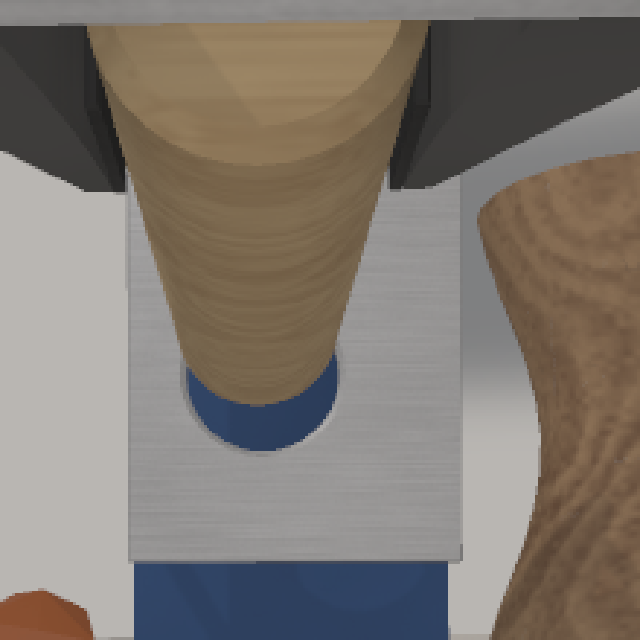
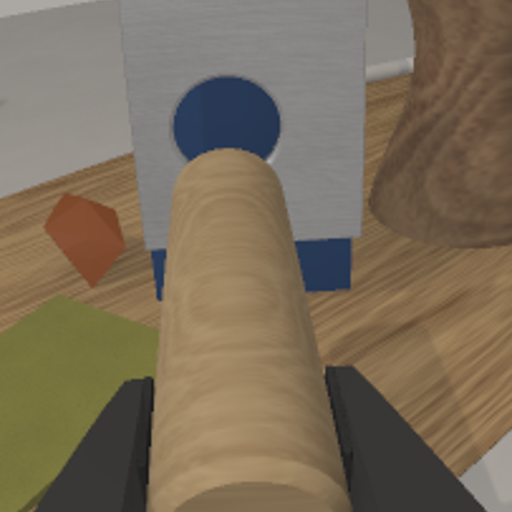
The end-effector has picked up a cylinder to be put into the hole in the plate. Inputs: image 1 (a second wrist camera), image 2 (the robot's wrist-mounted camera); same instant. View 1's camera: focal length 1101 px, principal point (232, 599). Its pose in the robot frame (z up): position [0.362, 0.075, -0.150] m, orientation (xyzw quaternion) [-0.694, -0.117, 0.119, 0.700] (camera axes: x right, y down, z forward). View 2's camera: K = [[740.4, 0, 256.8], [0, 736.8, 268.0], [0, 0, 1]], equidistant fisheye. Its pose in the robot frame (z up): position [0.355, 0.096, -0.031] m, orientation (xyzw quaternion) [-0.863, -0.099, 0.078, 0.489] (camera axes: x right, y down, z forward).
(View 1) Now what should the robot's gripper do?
It's lined up and straight, so guide it straight in.
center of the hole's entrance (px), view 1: (262, 373)
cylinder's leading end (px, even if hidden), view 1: (257, 328)
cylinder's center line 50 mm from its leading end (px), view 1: (257, 219)
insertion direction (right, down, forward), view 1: [0.02, 0.01, 1.00]
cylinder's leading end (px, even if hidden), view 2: (227, 196)
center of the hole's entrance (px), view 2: (227, 129)
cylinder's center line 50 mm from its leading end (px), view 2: (235, 316)
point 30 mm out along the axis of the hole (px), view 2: (230, 169)
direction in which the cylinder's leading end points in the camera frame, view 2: [-0.06, -0.51, 0.86]
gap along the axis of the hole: 42 mm
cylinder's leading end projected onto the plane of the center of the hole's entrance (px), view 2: (223, 135)
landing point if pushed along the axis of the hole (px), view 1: (257, 382)
